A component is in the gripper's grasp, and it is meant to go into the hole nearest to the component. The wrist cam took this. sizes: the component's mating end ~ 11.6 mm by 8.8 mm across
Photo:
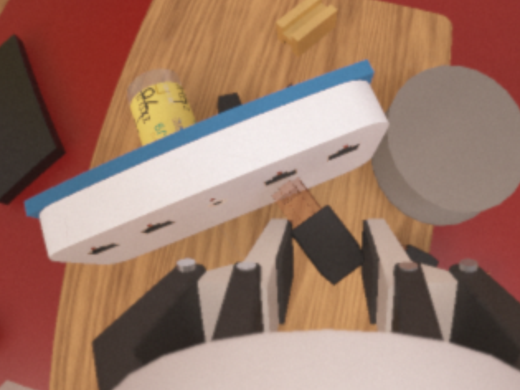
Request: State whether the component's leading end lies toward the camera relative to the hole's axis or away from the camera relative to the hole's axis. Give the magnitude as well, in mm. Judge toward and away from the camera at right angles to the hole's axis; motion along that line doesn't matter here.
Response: Unclear from this view: somewhere between 5.0 mm toward and 6.0 mm away. I'd look again from closer, or from another side.
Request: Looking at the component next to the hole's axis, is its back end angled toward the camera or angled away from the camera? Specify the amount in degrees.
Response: Toward, 7°
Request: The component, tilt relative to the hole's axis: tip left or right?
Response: Left
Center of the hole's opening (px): (280, 177)
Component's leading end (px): (285, 188)
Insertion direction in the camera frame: [-0.39, -0.89, 0.22]
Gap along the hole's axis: 5.2 mm
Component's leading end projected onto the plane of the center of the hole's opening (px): (280, 175)
